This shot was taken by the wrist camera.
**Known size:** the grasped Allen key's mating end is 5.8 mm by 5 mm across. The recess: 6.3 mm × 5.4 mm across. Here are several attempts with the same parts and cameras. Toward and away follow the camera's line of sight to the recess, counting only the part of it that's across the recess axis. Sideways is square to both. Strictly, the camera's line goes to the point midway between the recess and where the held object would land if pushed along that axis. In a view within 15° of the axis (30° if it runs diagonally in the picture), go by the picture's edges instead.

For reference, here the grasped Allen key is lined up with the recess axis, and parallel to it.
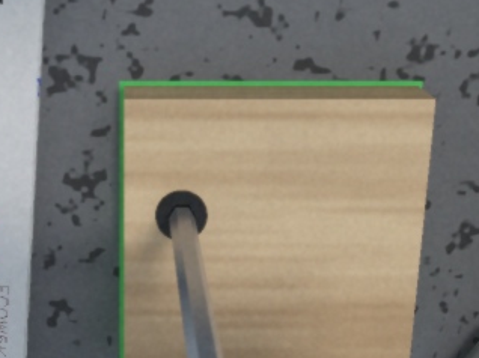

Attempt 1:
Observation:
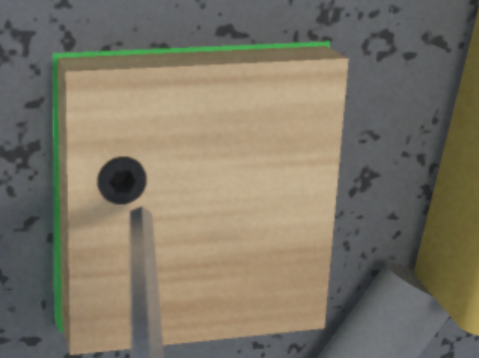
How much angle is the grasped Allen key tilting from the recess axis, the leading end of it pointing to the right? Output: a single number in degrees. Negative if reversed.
9

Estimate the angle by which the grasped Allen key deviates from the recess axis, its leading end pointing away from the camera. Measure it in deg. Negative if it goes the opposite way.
8

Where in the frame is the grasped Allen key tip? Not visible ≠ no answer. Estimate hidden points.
(140, 217)

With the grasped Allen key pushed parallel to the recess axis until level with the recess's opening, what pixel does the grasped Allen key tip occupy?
(128, 197)

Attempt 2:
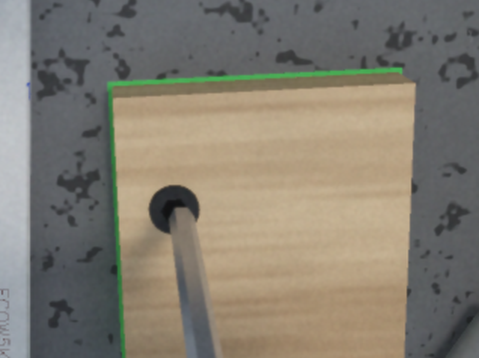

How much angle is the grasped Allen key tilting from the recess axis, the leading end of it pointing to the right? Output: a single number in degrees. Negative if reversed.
1

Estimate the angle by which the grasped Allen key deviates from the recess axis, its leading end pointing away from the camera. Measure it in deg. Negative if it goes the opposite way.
-1

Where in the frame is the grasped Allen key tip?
(181, 217)

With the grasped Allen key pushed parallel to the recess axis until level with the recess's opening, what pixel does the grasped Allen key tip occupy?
(179, 209)

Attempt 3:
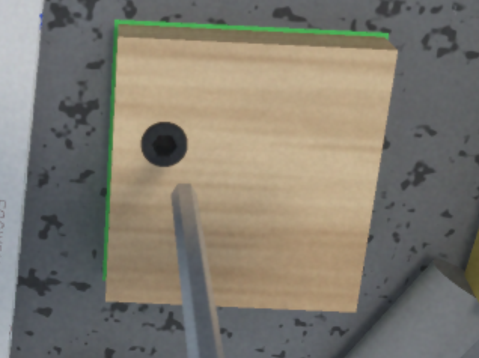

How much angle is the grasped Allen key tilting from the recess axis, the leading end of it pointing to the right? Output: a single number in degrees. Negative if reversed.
0

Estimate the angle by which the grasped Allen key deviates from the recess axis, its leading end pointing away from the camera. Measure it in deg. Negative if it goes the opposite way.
0

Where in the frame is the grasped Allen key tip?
(183, 193)

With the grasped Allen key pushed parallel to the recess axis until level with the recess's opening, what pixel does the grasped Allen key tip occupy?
(177, 147)

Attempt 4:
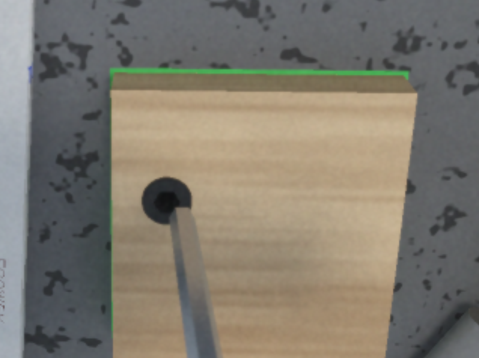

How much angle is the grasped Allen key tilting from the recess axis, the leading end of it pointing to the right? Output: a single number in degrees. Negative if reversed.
-3

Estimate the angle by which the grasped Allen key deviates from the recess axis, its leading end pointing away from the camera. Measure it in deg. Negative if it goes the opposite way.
5

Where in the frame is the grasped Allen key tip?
(181, 217)

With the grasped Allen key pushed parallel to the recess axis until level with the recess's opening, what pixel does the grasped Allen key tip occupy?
(181, 202)

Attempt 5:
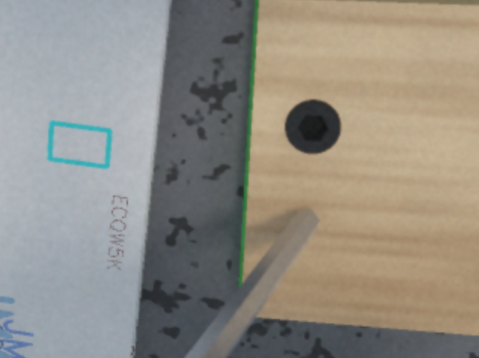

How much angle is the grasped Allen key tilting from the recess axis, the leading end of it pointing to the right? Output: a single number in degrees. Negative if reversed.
16

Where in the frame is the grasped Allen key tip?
(307, 220)

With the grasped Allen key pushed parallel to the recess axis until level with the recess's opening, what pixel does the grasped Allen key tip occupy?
(307, 218)

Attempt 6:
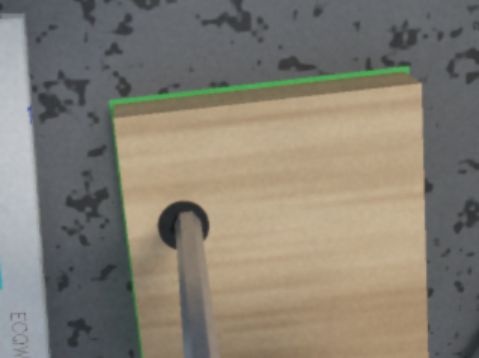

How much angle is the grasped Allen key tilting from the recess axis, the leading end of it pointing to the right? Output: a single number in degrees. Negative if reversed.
1

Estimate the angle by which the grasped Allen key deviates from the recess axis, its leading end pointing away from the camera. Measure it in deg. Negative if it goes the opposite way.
1

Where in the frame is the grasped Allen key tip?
(187, 221)

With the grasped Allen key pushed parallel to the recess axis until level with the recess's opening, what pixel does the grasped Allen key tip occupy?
(187, 218)

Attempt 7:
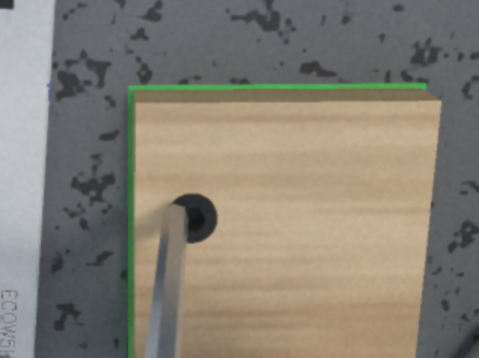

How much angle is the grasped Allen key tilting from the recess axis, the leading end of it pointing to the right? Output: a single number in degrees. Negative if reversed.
7

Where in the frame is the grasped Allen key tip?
(175, 215)

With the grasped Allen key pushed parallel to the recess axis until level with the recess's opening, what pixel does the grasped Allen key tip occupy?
(175, 212)
